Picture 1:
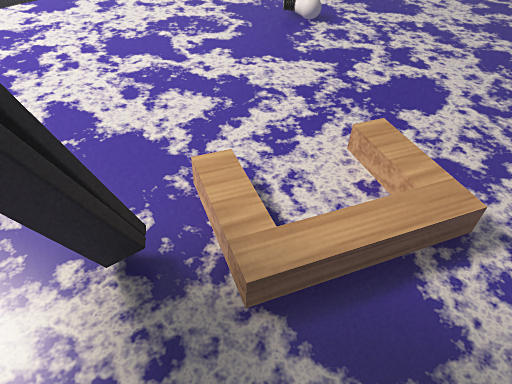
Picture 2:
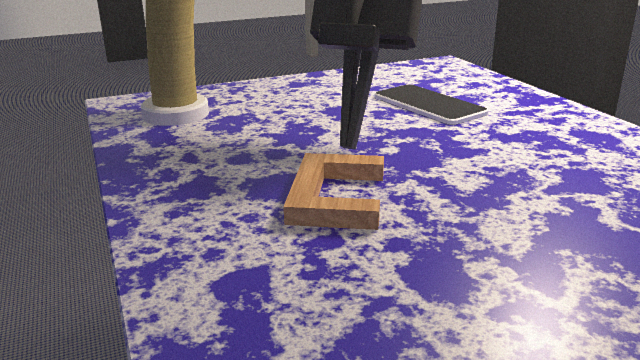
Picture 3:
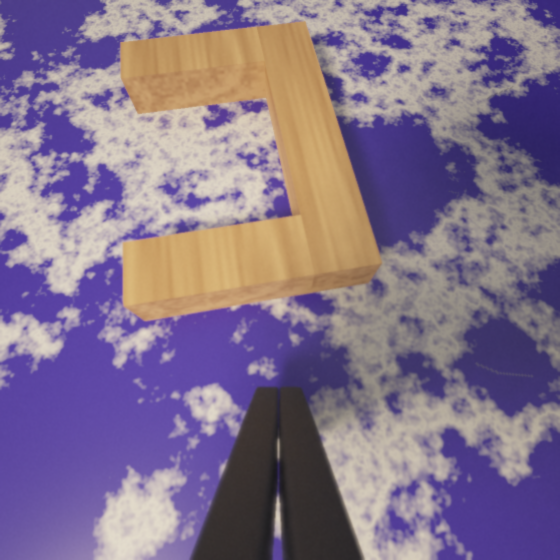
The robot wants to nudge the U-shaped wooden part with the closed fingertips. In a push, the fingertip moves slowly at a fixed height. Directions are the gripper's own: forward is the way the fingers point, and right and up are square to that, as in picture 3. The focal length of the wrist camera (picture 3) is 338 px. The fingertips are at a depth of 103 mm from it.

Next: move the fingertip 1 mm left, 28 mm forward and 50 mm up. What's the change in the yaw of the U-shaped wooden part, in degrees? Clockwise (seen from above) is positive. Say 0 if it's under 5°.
0
